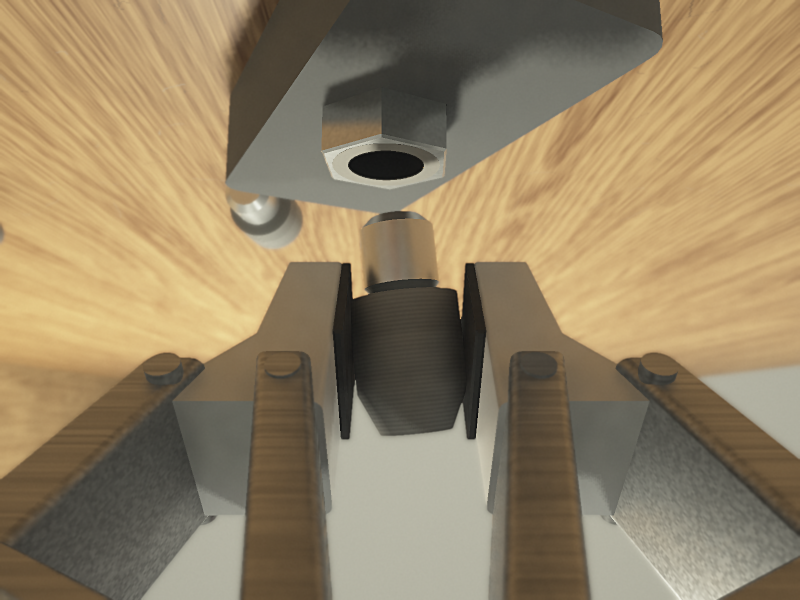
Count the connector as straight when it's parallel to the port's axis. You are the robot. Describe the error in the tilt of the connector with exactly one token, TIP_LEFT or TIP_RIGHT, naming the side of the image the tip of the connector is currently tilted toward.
TIP_LEFT
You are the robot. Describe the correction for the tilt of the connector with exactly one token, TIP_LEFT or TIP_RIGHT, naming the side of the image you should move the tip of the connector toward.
TIP_RIGHT
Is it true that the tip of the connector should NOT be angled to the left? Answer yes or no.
yes
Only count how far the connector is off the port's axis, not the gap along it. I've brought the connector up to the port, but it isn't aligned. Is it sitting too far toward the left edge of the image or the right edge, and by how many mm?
The right edge, 2 mm
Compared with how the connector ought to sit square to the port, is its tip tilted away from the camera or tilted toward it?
Toward it
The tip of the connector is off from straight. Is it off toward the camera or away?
toward
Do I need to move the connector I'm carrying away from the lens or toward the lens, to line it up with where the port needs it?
I need to move it toward the lens.
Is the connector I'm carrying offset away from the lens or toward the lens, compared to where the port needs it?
It's offset away from the lens.
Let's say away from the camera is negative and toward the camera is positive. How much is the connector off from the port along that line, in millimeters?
-2 mm
